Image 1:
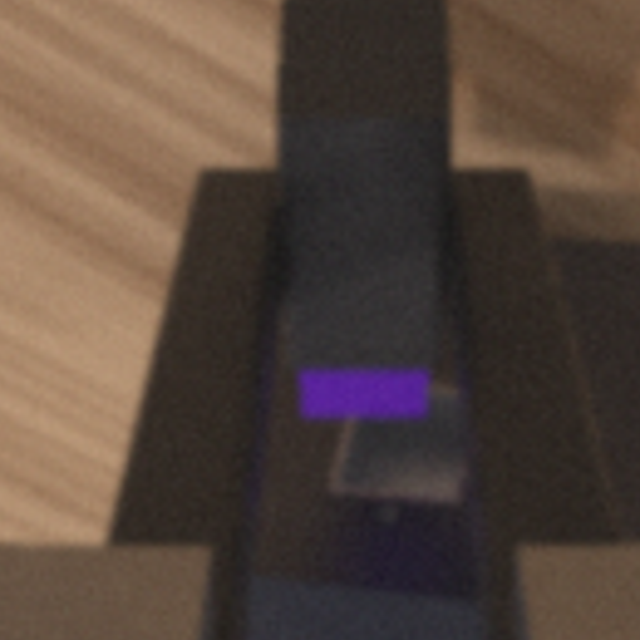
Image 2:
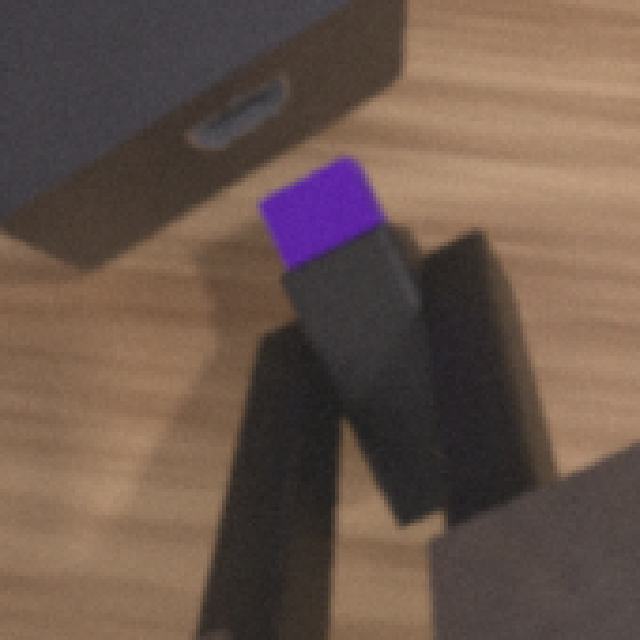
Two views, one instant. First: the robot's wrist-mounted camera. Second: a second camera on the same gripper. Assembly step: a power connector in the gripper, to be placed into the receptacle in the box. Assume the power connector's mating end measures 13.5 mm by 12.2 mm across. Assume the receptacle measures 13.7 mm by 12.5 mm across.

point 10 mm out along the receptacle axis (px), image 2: (283,184)
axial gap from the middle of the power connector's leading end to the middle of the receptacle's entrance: 11.9 mm
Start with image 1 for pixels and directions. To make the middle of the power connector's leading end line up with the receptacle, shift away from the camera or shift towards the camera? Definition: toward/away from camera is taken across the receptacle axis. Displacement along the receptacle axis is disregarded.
towards
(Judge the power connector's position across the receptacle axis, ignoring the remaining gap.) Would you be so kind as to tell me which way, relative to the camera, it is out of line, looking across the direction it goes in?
Away from the camera
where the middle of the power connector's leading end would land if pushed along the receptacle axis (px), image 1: (376,436)
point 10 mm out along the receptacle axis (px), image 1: (397,381)
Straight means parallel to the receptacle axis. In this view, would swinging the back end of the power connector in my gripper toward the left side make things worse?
No
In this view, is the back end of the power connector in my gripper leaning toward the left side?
No
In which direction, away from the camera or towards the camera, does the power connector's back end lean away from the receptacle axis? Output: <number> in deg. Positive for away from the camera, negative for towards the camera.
-2
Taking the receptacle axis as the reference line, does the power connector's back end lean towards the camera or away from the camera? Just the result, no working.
towards
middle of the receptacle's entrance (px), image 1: (406,440)
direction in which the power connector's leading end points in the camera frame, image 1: [0.00, 0.72, 0.69]
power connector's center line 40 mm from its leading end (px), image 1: (364,71)
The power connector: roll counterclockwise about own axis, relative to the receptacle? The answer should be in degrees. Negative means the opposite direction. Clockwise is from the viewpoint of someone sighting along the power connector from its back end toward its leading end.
12
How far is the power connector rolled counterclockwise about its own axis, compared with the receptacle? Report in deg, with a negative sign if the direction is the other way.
12
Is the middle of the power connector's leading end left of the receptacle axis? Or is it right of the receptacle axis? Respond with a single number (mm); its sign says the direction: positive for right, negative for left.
-3.1
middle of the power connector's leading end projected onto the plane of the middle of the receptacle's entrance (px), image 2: (264,103)
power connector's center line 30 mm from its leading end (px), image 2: (419,403)
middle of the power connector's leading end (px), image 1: (364,366)
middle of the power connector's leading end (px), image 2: (314,182)
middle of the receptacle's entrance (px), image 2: (242,117)
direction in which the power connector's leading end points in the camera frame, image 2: [-0.43, -0.90, 0.10]
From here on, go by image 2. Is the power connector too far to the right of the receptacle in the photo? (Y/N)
Y
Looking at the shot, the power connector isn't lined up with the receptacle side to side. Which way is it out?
Right
